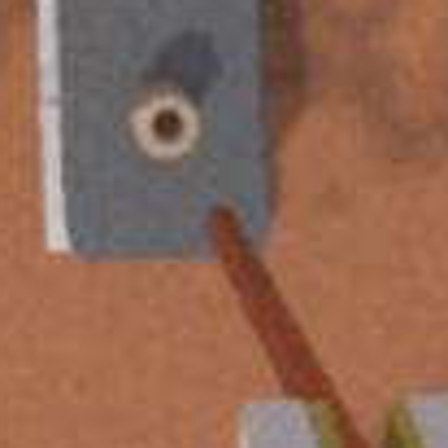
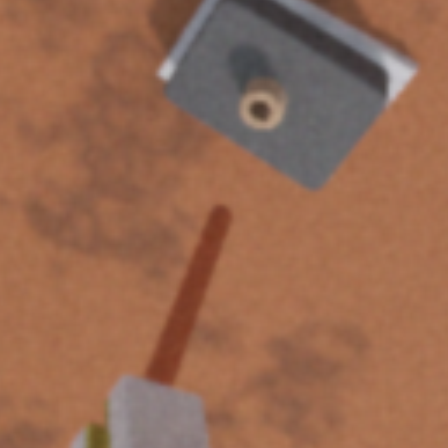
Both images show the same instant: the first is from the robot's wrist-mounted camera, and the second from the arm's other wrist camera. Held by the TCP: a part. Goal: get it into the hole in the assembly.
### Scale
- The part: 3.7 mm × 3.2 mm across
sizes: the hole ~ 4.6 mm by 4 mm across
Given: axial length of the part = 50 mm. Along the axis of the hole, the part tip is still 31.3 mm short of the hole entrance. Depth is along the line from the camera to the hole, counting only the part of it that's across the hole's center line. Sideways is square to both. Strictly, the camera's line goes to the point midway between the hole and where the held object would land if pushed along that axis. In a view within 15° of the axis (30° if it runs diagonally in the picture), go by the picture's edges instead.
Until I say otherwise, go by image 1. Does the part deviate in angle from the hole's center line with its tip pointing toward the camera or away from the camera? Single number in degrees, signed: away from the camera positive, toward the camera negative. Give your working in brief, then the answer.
Tip at [220, 223]
30 mm back along its center line: [306, 384]
If it were straight, that would be at [307, 388]
The difference has a component of 3.5 px toward the camera
At about 14.6 px/mm, that's 3.5 / 14.6 = 0.2 mm
Its rear end leans asin(0.2 / 30) = 0° that way
Final answer: 0
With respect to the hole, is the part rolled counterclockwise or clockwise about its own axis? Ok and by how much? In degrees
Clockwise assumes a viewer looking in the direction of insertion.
Hard to tell from this view: probably between 21° clockwise and 13° counterclockwise. A closer look or another angle would help.
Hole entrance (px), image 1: [167, 125]
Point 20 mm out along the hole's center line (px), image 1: [198, 183]
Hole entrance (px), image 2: [259, 110]
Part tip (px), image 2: [221, 213]
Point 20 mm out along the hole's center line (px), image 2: [237, 172]
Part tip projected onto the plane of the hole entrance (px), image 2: [259, 110]
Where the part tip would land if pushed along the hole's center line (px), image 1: [168, 124]
